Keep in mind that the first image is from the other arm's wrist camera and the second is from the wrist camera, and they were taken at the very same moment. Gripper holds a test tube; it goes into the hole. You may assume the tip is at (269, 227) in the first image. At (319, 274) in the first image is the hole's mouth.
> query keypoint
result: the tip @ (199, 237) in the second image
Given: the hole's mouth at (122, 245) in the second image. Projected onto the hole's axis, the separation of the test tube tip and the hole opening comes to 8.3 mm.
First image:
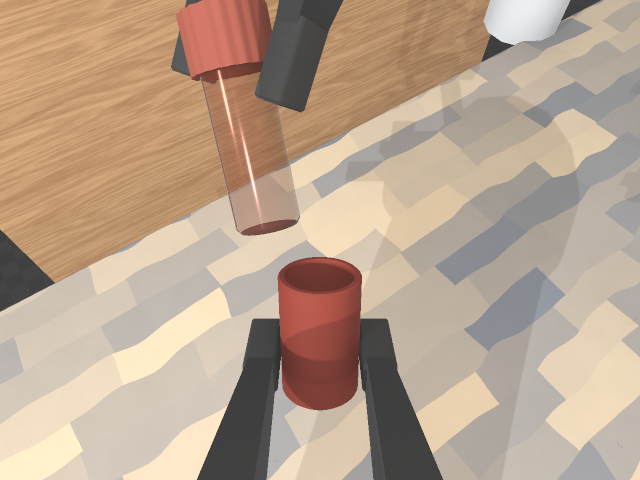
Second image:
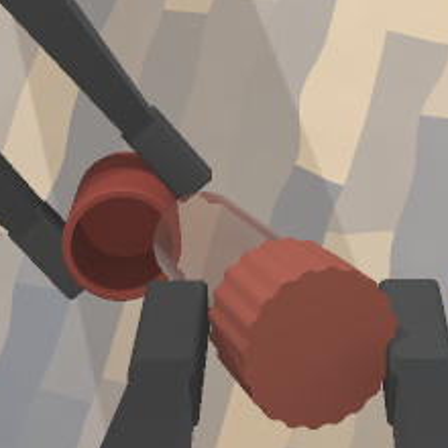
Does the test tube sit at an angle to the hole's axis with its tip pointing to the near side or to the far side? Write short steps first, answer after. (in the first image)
If it were straight, the test tube would be seen about 69° from end-on
It's seen about 79° from end-on
Its rear end leans 79 - 69 = 10° to the far side, so its tip points to the near side
=> Near side

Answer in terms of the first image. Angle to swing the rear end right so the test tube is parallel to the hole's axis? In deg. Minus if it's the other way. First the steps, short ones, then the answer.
Tip at (269, 227)
30 mm back along its center line: (235, 71)
If it were straight, that would be at (261, 68)
The difference has a component of 28.8 px left
At about 5.58 px/mm, that's 28.8 / 5.58 = 5.2 mm
Its rear end leans asin(5.2 / 30) = 10° that way, so its tip points right
=> 10

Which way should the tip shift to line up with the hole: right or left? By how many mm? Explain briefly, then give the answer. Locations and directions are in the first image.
Tip at (269, 227), hole at (319, 274)
Gap along the axis ≈ 8.3 mm
Pushed straight in, it lands at (271, 264)
Its miss has a component of 48.2 px left
Scale that way ≈ 4.92 px/mm
Offset = 48.2 / 4.92 = 9.8 mm
=> Right, 9.8 mm

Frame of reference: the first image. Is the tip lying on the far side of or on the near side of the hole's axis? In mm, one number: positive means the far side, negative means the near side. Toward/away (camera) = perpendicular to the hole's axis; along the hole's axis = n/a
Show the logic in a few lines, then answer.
The first image: tip at (269, 227), hole at (319, 274)
The second image: tip at (199, 237), hole at (122, 245)
Let g be the gap along the axis, d the offset away from the first image's camera, and s the offset to the right in the first image
s ≈ -9.8 mm
In the first image it looks 9.4 mm out along the axis: 0.89 g + 0.46 d + 0.03 s = 9.4
In the second image it looks 10.0 mm across the axis (right is positive): 0.78 d - 0.62 s = 10.0
Solving: g = 8.3 mm, d = 5.0 mm
=> 5.0
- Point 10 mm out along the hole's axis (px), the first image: (319, 227)
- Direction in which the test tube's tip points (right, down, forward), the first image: [0.18, 0.95, 0.24]
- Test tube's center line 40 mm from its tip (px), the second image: (320, 346)
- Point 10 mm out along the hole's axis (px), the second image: (119, 267)
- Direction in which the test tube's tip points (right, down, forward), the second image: [-0.39, -0.17, 0.90]
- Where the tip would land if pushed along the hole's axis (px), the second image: (196, 221)
